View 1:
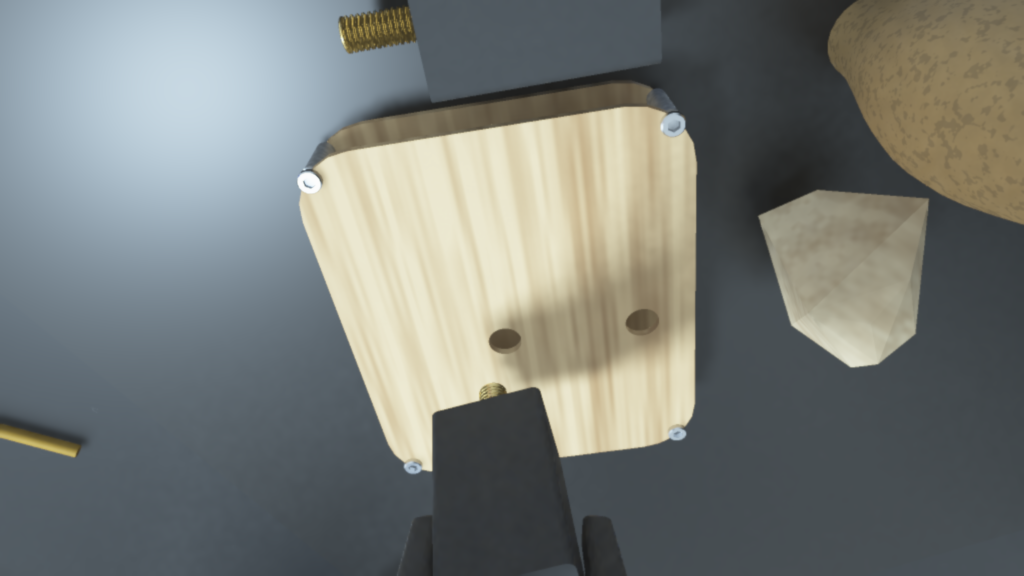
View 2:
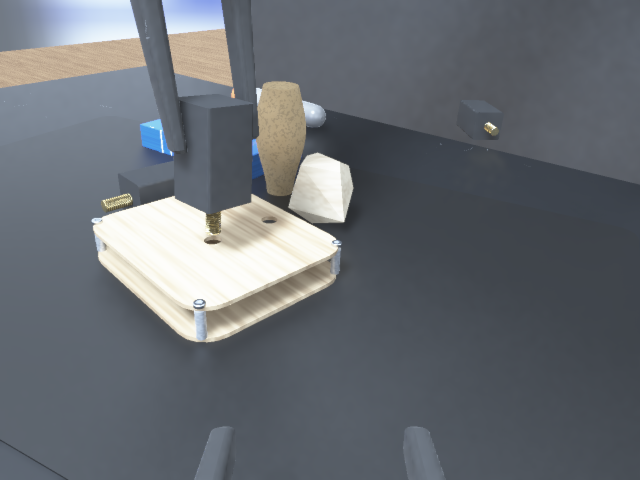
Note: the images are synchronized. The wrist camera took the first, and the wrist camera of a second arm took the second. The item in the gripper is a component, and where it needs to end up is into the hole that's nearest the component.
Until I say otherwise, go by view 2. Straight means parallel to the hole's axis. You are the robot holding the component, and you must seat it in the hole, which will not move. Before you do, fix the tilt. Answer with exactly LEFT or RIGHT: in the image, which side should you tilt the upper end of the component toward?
LEFT
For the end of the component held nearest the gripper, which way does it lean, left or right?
right
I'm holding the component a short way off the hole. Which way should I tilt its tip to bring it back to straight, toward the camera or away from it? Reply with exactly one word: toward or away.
away
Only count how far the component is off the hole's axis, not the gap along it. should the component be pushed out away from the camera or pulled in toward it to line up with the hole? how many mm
pushed out away from the camera, 10.4 mm
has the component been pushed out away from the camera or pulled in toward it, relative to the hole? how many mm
pulled in toward the camera, 10.4 mm
